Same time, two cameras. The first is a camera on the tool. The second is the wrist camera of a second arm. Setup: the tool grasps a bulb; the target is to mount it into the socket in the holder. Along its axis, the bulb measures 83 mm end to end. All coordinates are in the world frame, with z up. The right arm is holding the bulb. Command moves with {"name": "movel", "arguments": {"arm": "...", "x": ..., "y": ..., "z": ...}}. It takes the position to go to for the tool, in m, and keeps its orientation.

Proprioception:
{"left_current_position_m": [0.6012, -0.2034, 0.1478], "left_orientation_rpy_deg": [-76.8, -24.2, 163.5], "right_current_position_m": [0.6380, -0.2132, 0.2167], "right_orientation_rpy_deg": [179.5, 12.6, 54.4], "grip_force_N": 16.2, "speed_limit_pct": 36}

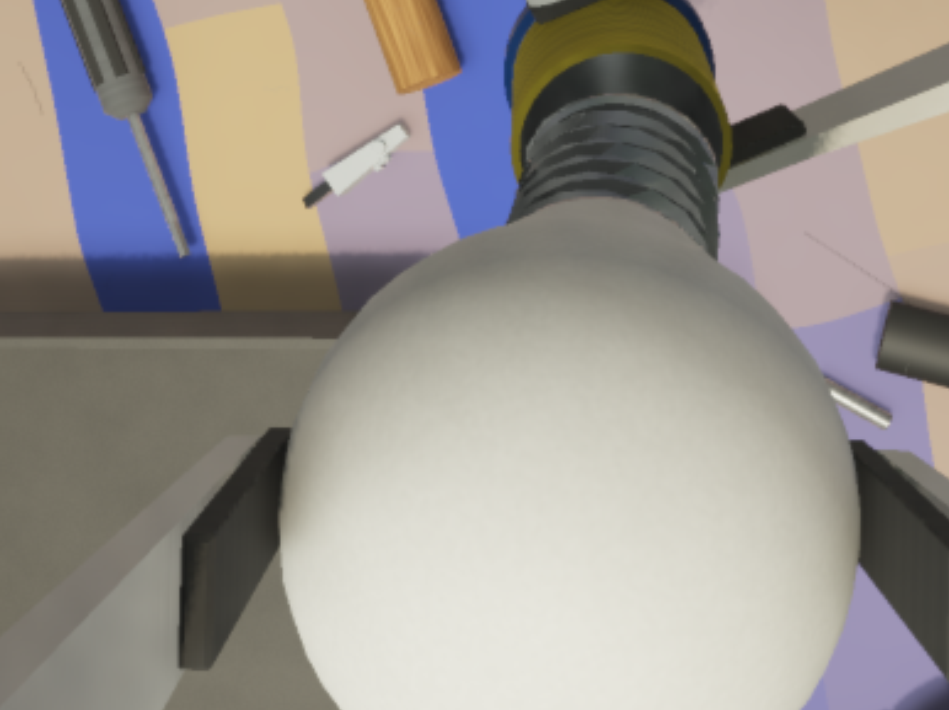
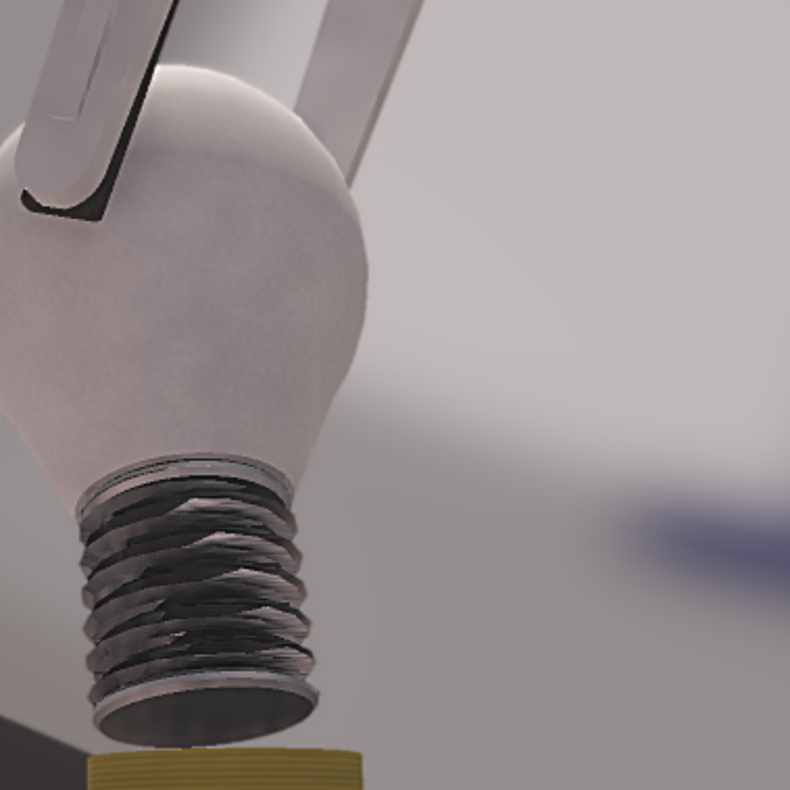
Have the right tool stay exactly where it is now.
{"name": "movel", "arguments": {"arm": "right", "x": 0.6380, "y": -0.2132, "z": 0.2167}}
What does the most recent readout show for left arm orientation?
[-76.8, -24.2, 163.5]
